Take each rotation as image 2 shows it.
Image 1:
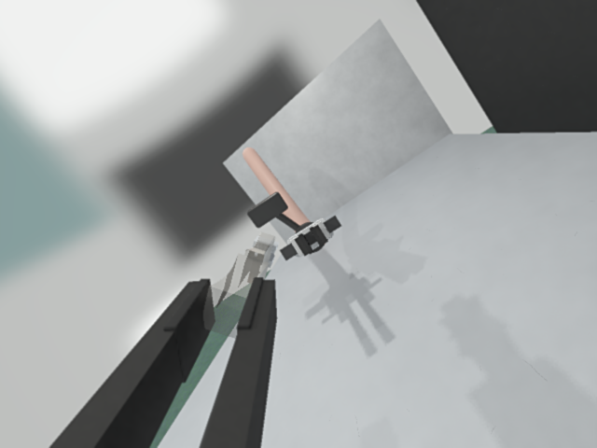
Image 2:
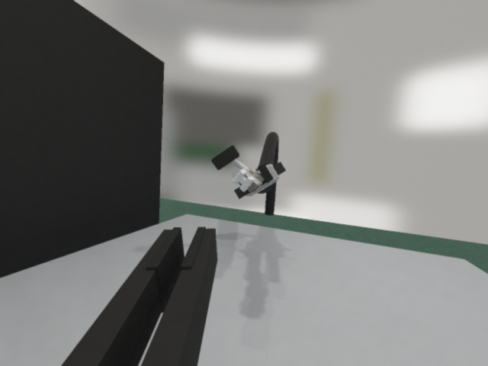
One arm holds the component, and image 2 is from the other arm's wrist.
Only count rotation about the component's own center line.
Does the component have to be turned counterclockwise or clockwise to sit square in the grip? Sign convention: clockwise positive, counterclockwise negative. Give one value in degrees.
18

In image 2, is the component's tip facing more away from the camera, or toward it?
Toward

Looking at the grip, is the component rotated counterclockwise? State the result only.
Yes
